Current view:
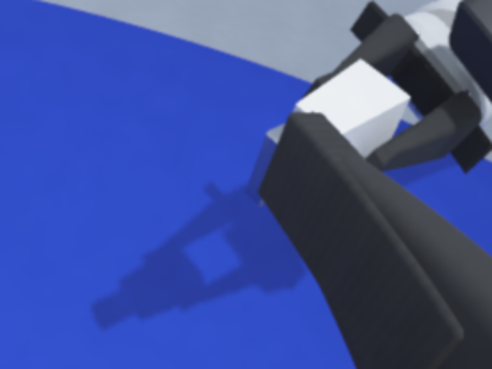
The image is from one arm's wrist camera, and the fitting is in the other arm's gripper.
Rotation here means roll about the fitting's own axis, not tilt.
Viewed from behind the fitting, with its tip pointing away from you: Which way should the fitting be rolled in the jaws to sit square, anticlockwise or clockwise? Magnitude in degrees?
15° anticlockwise
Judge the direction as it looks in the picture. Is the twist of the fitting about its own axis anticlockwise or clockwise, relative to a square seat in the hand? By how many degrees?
15° anticlockwise
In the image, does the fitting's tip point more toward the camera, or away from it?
Toward
